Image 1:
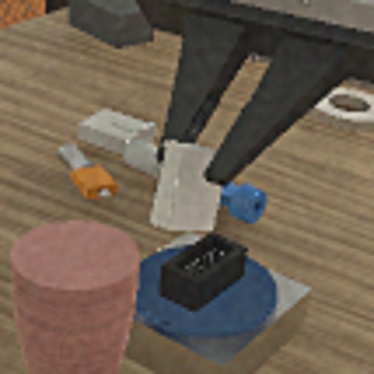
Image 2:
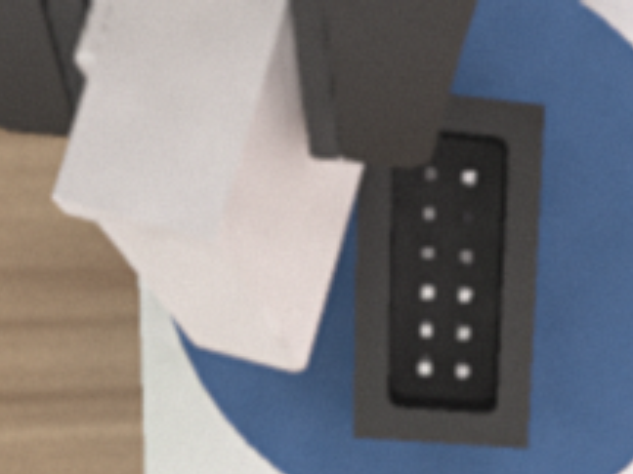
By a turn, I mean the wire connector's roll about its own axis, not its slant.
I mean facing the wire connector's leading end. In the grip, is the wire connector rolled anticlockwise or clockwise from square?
anticlockwise
